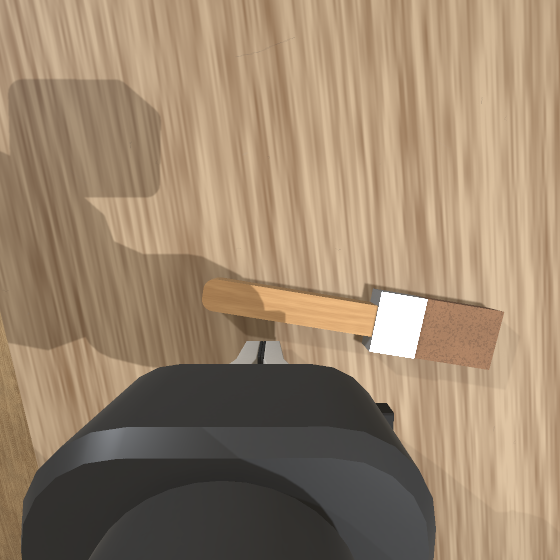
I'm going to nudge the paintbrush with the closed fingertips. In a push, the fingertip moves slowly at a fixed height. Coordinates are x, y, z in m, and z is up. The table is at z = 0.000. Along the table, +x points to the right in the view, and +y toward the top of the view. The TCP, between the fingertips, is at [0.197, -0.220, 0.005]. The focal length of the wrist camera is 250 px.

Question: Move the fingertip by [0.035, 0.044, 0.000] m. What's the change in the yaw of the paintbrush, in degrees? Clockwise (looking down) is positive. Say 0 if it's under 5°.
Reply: 25
